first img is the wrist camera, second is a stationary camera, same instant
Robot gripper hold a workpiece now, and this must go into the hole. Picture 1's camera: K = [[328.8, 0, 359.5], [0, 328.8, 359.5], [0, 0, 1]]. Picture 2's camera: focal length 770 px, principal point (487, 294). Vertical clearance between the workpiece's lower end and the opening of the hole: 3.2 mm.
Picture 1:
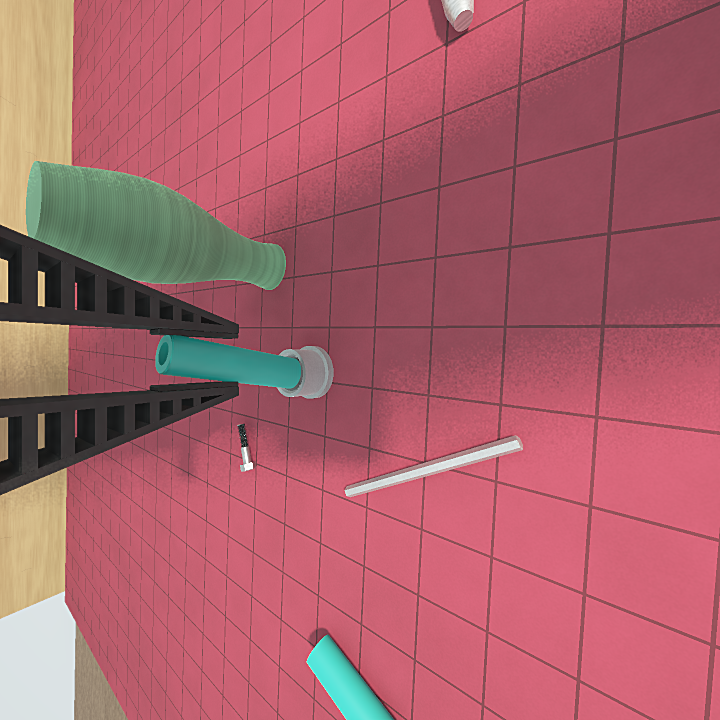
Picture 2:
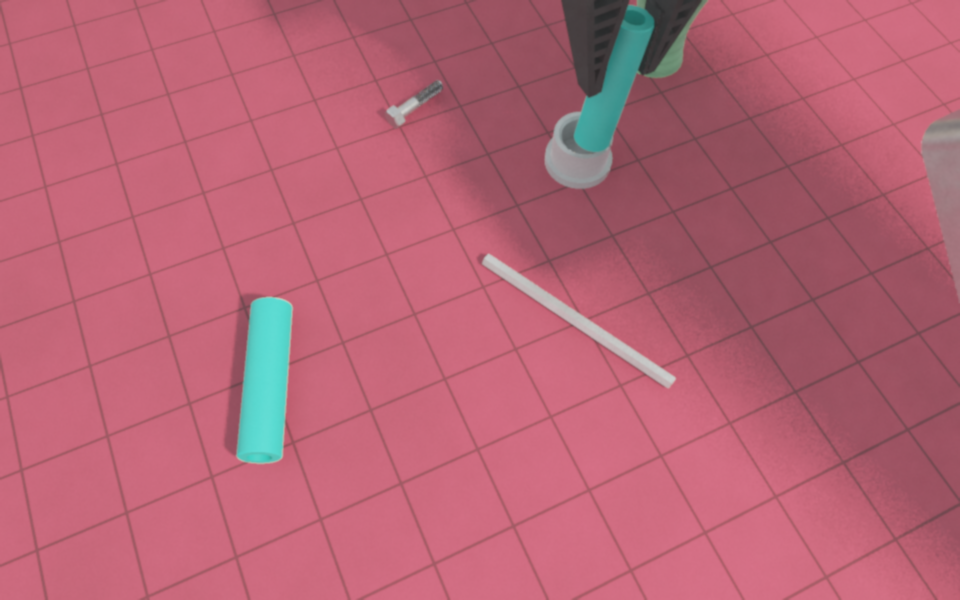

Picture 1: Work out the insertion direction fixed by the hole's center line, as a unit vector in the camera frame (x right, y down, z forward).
[0.60, 0.00, 0.80]
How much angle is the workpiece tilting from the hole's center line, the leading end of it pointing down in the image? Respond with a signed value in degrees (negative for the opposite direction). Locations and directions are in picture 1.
9
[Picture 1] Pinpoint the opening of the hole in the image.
(288, 373)
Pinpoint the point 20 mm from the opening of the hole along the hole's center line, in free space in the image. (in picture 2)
(591, 99)
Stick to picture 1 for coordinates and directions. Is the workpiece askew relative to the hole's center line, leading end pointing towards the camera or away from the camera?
Towards
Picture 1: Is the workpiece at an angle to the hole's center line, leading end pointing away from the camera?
No
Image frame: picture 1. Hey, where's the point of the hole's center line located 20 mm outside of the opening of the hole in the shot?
(252, 374)
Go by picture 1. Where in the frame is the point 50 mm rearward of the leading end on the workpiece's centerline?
(175, 355)
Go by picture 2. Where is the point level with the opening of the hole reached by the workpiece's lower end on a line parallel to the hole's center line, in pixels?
(590, 144)
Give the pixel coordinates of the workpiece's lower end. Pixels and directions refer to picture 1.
(291, 373)
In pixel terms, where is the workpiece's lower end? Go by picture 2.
(592, 138)
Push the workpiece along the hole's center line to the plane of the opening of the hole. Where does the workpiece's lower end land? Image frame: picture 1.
(296, 373)
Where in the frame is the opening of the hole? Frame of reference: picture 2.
(583, 134)
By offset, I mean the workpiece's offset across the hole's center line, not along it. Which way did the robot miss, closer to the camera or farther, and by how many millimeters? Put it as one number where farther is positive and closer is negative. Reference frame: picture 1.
-5 mm
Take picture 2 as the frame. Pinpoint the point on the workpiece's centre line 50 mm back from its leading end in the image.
(630, 27)
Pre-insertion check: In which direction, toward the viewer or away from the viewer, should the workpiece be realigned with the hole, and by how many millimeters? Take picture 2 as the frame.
Away from the viewer, 4 mm
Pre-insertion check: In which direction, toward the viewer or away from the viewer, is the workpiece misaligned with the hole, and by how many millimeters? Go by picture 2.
Toward the viewer, 4 mm
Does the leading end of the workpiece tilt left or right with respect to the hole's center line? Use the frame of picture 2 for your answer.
Left
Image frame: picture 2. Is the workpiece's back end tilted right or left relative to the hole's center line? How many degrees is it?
Right, 5°
